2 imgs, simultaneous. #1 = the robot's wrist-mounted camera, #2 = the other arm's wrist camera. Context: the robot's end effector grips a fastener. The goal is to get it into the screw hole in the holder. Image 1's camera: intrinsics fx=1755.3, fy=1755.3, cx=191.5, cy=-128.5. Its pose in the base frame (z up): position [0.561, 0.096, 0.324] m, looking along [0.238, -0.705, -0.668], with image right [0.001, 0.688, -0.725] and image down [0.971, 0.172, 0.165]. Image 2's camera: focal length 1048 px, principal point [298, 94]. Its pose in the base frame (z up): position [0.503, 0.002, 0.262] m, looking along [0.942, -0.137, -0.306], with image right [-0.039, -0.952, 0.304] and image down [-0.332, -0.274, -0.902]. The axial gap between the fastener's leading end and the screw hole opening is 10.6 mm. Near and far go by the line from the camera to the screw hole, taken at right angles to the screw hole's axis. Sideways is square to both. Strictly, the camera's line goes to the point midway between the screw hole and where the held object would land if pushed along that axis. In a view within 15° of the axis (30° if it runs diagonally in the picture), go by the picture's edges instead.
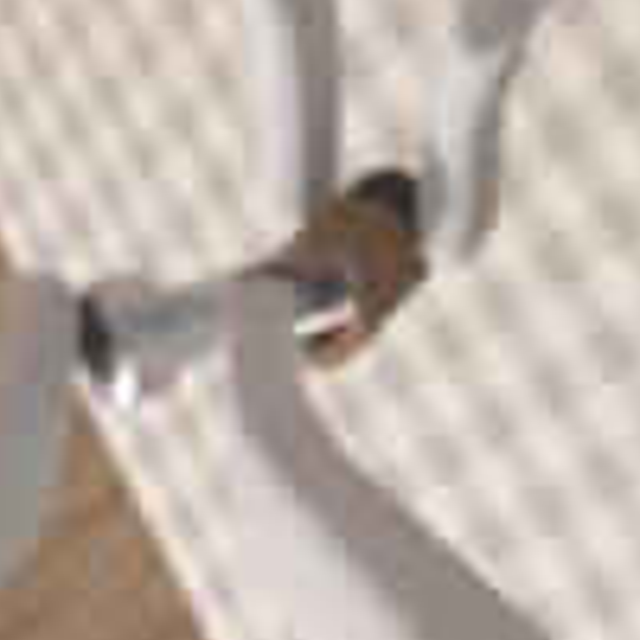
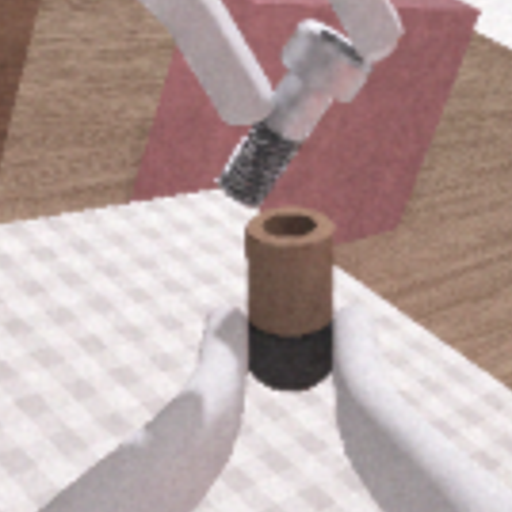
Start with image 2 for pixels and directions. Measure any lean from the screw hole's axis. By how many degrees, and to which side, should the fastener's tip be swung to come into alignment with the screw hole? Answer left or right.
32.6 degrees, right
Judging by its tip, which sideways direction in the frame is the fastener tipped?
Left
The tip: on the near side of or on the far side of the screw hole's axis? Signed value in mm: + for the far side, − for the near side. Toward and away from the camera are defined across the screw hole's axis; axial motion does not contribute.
-10.2
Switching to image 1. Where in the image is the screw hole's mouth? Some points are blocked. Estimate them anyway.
[308, 311]
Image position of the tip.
[336, 283]
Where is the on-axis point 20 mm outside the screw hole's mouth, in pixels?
[227, 393]
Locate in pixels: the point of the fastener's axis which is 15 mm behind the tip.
[211, 316]
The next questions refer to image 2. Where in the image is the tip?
[237, 193]
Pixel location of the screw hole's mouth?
[289, 225]
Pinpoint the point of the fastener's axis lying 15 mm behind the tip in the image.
[291, 114]
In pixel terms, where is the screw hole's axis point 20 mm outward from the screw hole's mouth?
[288, 110]
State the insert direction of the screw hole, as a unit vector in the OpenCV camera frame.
[0.01, 0.94, 0.33]
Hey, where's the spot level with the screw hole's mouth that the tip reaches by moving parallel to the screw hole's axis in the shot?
[239, 256]
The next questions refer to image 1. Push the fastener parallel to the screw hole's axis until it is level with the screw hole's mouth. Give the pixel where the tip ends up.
[375, 243]
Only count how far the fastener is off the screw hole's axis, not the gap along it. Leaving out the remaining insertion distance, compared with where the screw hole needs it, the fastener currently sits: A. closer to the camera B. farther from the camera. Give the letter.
A
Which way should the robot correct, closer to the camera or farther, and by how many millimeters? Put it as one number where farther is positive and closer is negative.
+12.9 mm
